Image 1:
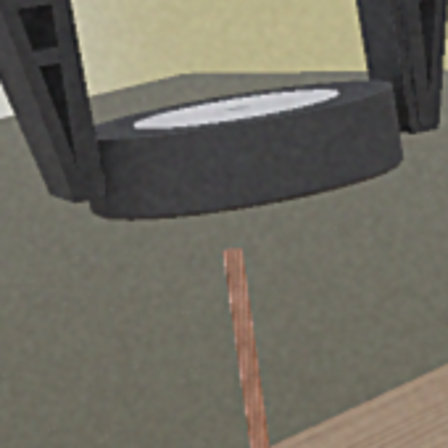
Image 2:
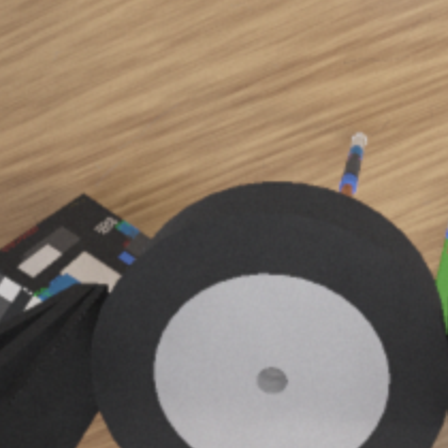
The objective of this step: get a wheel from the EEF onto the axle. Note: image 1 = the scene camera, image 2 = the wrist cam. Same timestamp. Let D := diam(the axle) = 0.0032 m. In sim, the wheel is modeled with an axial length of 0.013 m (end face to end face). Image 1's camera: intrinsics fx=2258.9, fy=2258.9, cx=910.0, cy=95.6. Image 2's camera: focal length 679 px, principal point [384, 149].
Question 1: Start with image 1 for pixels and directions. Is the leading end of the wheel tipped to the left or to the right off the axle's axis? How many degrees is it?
Right, 1.9°

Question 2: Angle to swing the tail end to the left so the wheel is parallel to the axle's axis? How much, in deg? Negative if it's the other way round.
-1.9

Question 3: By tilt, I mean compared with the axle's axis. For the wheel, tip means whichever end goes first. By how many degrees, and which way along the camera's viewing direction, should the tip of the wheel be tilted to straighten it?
2.2° away from the camera

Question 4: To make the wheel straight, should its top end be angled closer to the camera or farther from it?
It should be angled closer to the camera.

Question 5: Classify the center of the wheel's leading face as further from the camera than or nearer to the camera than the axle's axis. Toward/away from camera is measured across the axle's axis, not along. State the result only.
Further

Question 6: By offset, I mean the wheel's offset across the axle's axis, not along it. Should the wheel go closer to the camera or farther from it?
Closer
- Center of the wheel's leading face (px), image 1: [250, 186]
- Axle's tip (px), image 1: [232, 249]
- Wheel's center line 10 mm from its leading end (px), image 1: [240, 128]
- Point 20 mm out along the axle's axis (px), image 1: [215, 132]
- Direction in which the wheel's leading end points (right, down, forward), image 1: [0.13, 0.98, 0.14]
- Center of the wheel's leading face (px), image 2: [285, 330]
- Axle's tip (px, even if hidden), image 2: [321, 297]
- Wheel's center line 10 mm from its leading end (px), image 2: [275, 366]
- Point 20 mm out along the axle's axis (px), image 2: [306, 359]
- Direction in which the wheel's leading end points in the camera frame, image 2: [0.00, -0.28, 0.96]
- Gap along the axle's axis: 9.7 mm
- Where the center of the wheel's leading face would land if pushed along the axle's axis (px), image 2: [294, 302]
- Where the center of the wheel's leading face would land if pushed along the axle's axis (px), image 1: [258, 243]
